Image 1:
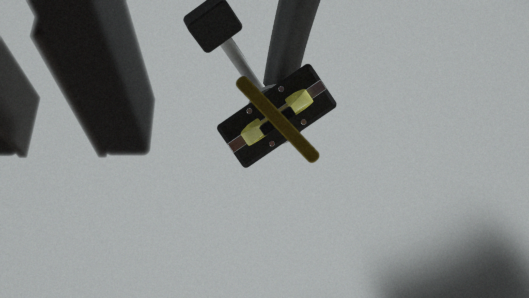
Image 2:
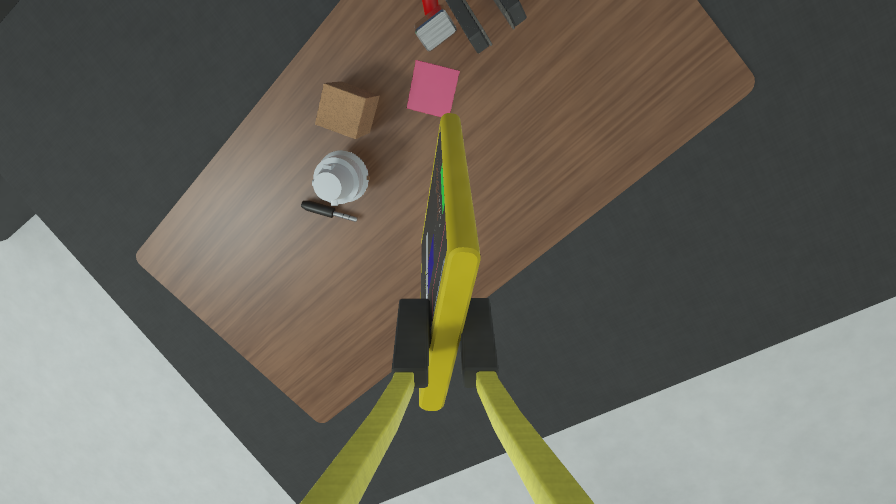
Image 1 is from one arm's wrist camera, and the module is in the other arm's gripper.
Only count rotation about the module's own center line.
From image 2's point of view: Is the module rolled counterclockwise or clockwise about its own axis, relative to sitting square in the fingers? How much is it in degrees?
9.4° clockwise
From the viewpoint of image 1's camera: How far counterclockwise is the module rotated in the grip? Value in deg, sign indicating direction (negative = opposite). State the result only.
9.4
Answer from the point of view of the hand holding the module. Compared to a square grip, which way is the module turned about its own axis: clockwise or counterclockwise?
clockwise
